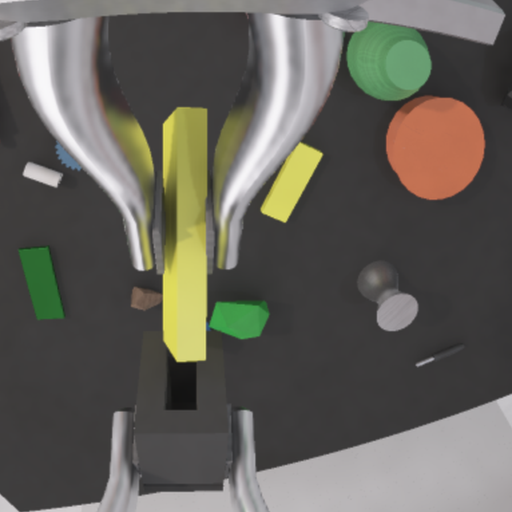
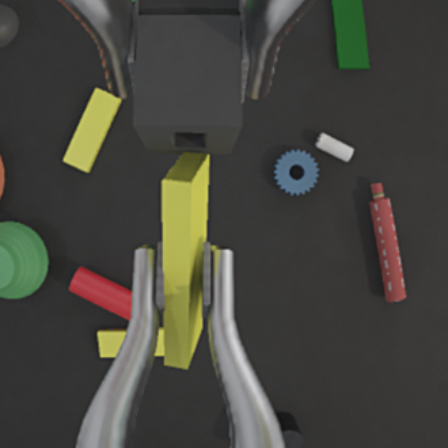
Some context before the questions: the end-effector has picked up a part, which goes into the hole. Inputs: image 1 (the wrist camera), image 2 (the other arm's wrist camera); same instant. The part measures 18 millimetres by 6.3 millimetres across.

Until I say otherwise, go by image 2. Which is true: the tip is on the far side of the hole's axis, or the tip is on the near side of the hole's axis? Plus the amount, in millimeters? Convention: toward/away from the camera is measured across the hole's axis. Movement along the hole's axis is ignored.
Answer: 4.4 mm to the far side
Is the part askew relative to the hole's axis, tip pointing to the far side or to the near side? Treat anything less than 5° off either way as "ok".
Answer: near side
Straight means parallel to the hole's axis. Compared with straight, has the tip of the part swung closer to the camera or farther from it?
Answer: closer
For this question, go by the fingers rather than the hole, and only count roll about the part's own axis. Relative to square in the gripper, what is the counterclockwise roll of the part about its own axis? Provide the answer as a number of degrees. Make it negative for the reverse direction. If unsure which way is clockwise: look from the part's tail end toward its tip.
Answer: 12.6
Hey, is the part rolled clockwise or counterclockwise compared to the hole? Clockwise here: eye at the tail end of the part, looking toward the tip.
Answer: counterclockwise
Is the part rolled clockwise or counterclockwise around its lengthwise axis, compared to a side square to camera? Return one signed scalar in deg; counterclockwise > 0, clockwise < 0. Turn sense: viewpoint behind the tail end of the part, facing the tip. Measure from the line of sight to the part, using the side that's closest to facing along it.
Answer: 13.4
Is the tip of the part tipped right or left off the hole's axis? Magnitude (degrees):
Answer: 0.7° right
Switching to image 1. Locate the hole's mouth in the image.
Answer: (181, 377)
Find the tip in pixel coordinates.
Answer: (183, 350)
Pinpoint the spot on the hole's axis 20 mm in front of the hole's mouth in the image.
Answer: (179, 312)
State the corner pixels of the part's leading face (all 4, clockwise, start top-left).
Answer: (163, 340), (188, 339), (205, 360), (177, 362)
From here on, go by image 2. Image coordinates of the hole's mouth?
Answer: (188, 141)
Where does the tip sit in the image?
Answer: (187, 165)
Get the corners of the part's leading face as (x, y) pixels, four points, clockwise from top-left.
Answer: (183, 151), (209, 154), (191, 182), (162, 179)
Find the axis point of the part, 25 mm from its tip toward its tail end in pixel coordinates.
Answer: (185, 260)
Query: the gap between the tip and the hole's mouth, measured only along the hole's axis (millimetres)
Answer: 4.6
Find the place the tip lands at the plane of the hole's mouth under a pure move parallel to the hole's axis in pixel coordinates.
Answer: (187, 145)
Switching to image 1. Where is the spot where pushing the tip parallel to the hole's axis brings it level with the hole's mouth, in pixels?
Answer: (183, 363)
